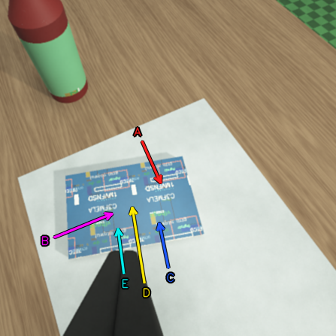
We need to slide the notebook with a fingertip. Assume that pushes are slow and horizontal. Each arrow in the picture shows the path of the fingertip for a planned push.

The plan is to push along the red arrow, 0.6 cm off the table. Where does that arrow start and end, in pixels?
From (142, 141) to (160, 182)

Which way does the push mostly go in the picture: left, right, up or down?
down

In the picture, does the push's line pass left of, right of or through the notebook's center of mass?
Right of it

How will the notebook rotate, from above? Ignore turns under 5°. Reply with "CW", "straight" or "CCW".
CW
